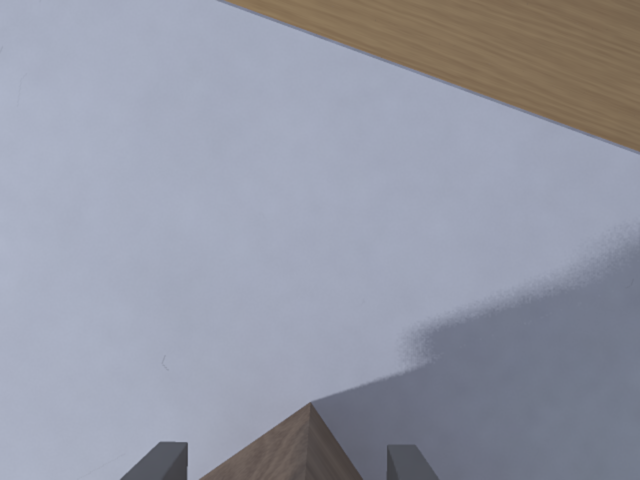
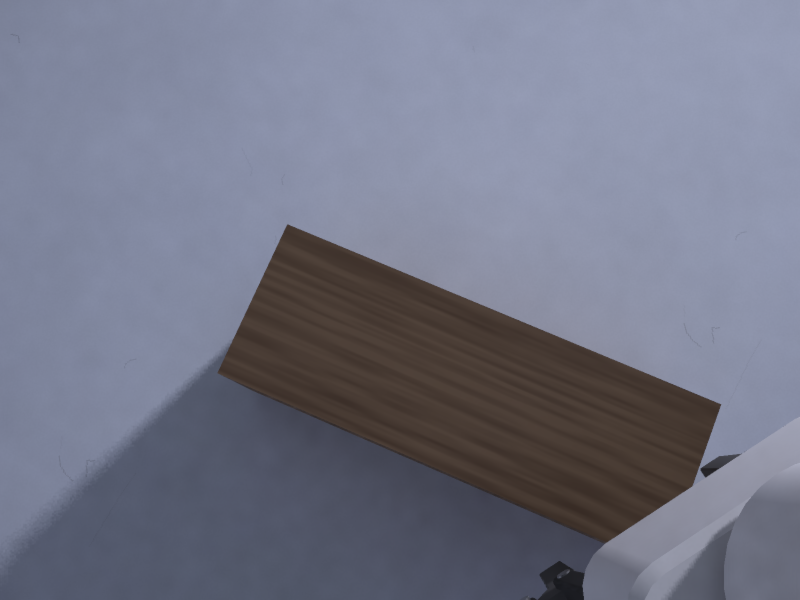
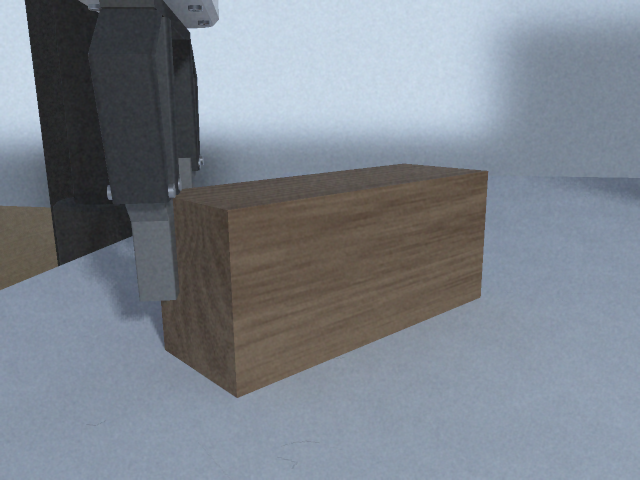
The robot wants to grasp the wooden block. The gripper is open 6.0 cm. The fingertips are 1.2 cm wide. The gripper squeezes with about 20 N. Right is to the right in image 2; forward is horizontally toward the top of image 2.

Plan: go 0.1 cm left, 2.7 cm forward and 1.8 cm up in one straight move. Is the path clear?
No.
